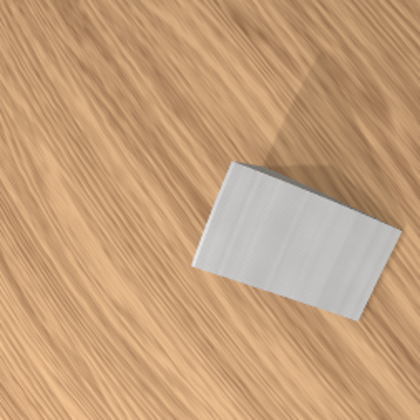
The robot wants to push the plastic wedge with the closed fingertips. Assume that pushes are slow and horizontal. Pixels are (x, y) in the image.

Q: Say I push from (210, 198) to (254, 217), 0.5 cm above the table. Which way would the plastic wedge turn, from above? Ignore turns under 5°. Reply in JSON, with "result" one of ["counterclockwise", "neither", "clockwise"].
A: {"result": "neither"}
